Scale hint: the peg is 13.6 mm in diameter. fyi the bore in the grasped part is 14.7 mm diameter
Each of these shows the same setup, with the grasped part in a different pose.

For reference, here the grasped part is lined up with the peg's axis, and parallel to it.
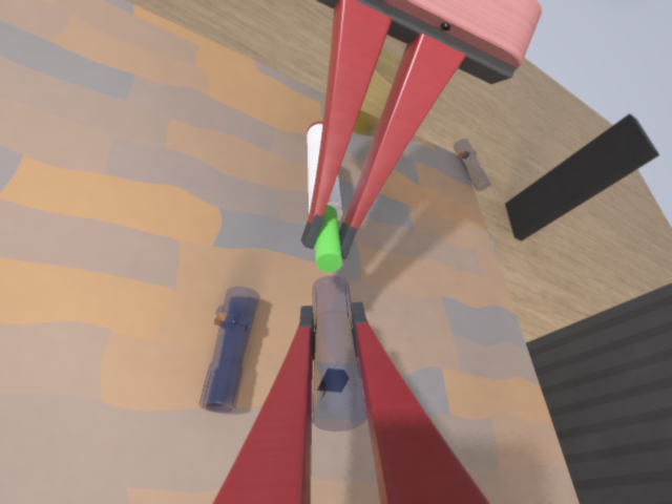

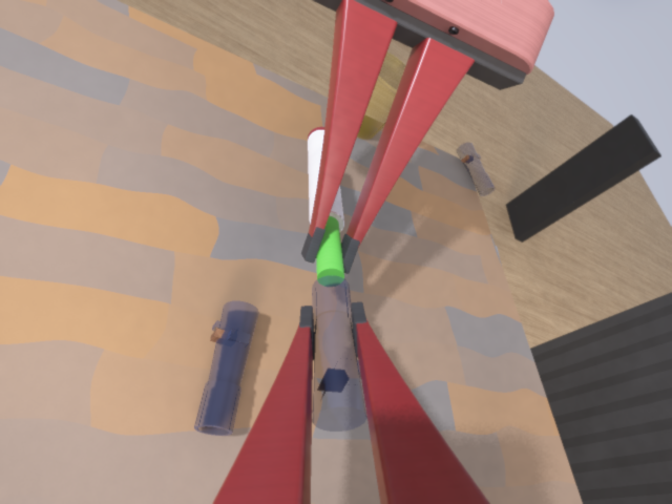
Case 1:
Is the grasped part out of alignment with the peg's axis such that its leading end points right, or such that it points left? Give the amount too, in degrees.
0.0 degrees
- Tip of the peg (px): x=330, y=277
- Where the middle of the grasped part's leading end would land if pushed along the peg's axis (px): x=330, y=280

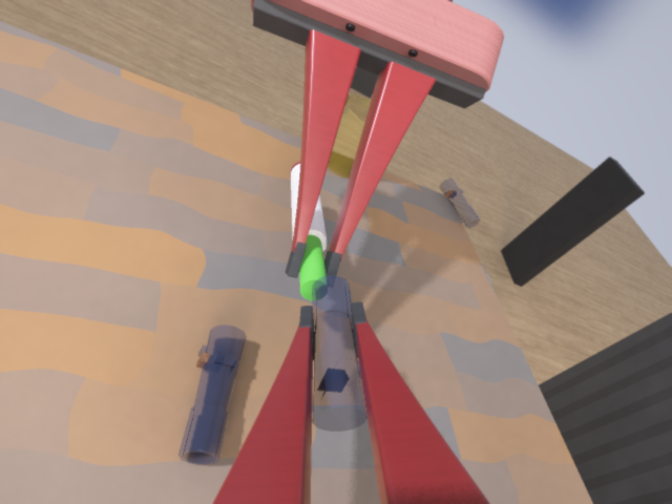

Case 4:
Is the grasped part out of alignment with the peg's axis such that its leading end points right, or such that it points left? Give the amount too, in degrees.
Right, 2.9 degrees
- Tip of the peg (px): x=314, y=290
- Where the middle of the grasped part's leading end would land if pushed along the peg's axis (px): x=330, y=284

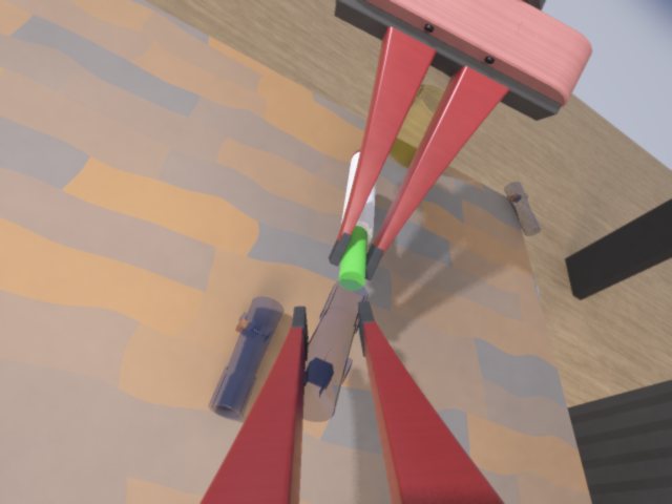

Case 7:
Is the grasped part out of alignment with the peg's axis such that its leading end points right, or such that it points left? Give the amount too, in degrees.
Right, 9.7 degrees
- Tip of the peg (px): x=351, y=281
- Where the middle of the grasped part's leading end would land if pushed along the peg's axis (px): x=351, y=277

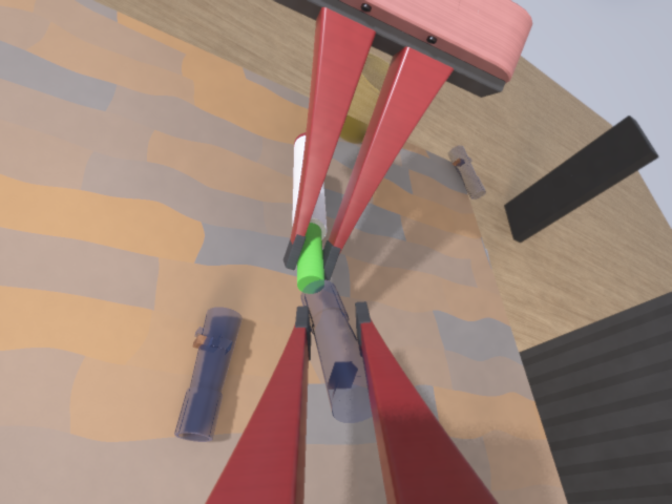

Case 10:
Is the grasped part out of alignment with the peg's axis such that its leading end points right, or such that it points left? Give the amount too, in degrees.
Left, 11.2 degrees
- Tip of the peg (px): x=310, y=285
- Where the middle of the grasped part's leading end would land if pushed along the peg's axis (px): x=318, y=287

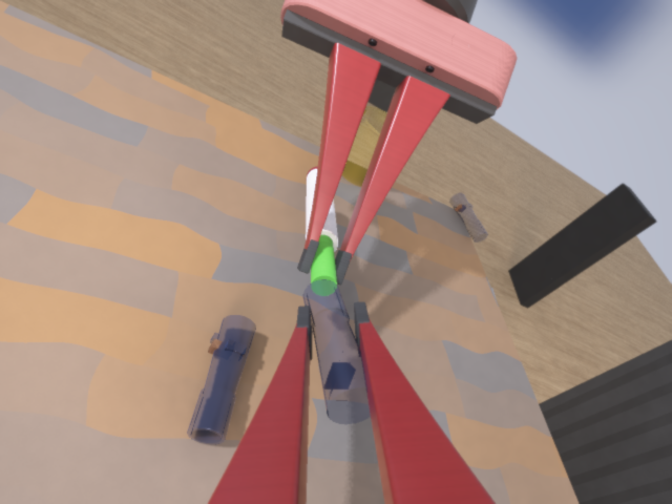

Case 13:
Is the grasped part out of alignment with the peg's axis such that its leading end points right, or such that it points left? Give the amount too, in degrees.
Left, 9.1 degrees
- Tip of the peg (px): x=324, y=285
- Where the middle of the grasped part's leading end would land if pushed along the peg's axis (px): x=320, y=279

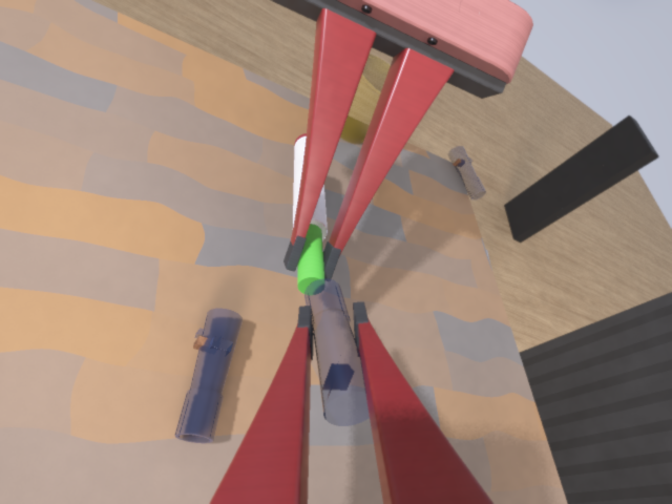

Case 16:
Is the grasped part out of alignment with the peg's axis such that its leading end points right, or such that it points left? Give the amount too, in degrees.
Left, 7.1 degrees
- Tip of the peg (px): x=311, y=286
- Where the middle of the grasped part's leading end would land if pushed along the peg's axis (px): x=322, y=286

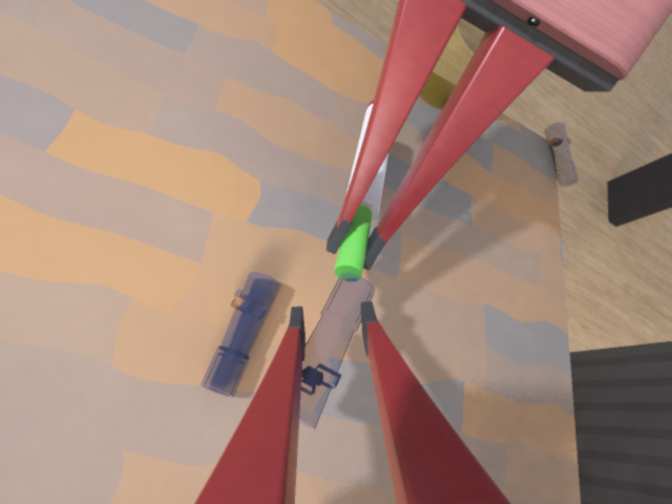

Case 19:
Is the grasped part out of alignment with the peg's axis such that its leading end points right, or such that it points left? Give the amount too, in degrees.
Right, 13.9 degrees
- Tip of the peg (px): x=347, y=273
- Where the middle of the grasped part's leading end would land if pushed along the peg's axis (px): x=359, y=274
